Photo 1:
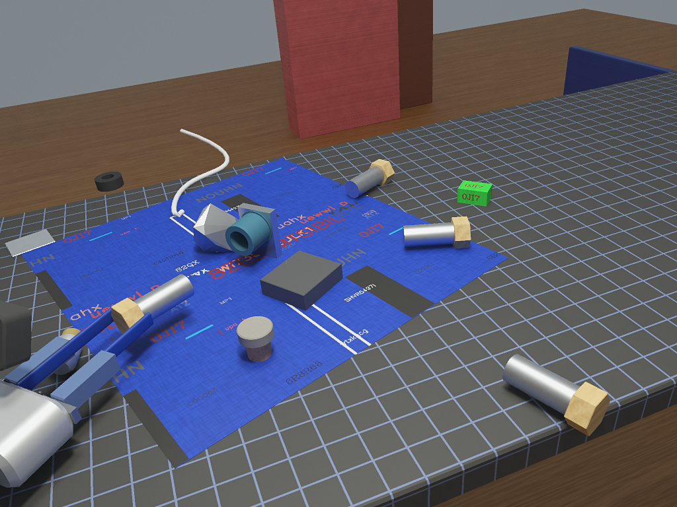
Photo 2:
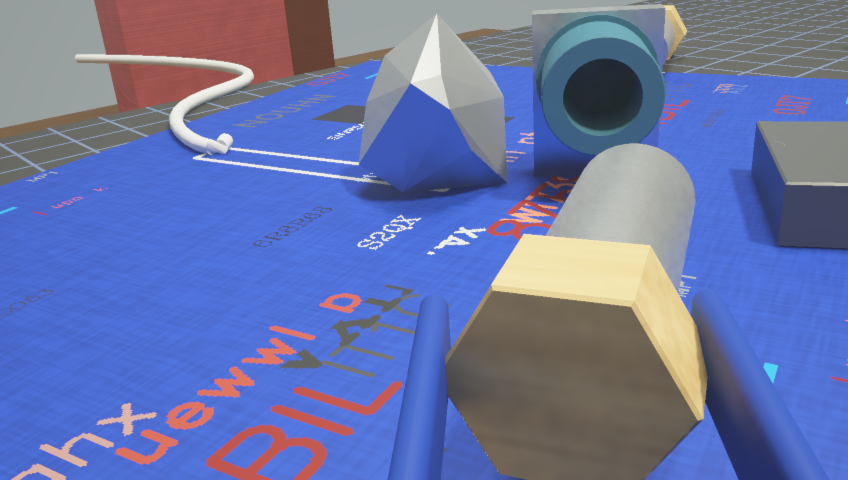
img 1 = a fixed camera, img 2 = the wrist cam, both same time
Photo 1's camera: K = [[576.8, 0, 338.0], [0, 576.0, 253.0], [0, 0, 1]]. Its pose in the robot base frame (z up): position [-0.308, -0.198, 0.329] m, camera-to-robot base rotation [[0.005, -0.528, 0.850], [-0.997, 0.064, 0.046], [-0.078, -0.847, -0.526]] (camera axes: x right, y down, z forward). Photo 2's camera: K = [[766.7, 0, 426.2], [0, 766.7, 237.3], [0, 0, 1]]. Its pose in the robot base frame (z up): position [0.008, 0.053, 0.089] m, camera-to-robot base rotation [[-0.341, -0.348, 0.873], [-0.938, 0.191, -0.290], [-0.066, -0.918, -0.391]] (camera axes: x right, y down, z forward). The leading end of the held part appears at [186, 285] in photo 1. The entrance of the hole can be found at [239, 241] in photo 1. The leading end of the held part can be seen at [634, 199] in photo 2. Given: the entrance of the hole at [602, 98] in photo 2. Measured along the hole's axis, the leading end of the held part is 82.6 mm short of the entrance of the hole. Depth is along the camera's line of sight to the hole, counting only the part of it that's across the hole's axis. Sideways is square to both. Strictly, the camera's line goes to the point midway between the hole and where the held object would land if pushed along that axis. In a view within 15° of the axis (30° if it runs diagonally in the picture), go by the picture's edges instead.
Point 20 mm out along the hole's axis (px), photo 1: [227, 250]
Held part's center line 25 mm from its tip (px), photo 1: [163, 298]
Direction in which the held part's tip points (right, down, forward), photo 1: [0.66, -0.45, 0.60]
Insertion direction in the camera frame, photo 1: [0.48, -0.49, 0.73]
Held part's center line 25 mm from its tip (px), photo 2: [614, 251]
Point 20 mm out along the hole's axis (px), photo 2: [607, 115]
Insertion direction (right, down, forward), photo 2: [0.14, -0.40, 0.91]
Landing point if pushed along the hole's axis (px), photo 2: [605, 101]
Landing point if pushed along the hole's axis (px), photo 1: [240, 242]
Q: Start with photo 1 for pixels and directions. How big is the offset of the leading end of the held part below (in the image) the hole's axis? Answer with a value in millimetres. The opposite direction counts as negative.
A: 1.4
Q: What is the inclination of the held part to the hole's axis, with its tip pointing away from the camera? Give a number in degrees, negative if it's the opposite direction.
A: -11
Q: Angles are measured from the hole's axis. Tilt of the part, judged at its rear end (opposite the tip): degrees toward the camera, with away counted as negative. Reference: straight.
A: -11°
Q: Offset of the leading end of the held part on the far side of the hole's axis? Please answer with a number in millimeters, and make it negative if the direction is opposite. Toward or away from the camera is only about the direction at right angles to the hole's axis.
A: -0.1
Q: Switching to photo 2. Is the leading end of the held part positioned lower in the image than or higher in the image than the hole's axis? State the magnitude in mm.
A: 0.9 mm lower
